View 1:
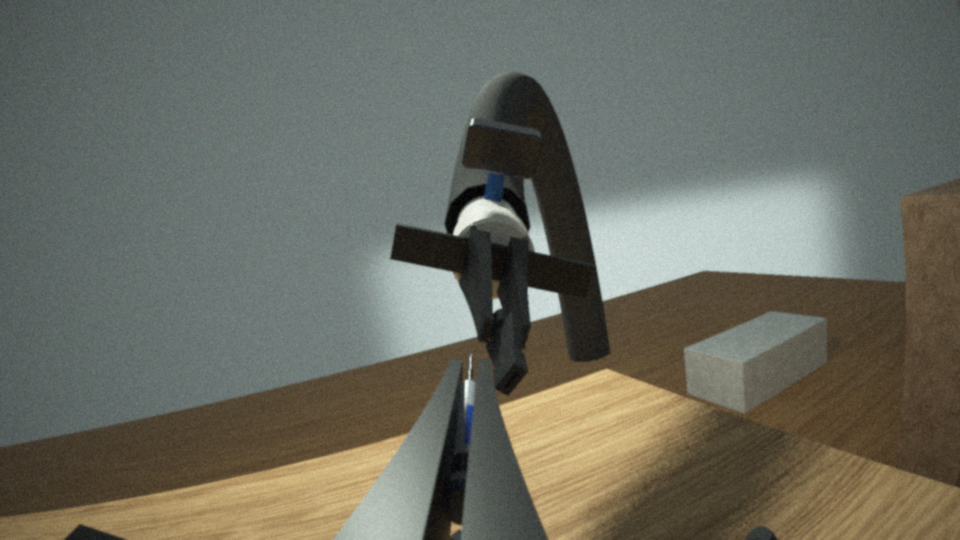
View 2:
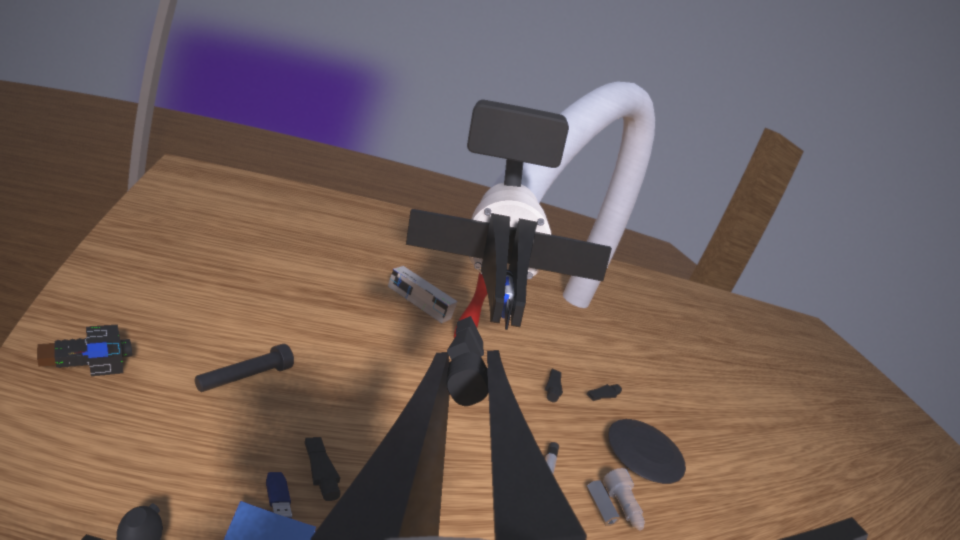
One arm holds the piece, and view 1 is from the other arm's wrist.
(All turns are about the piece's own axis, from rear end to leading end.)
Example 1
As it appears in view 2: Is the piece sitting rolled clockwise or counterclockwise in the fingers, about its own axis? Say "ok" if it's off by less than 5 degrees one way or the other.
counterclockwise

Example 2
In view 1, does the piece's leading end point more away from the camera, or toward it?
toward
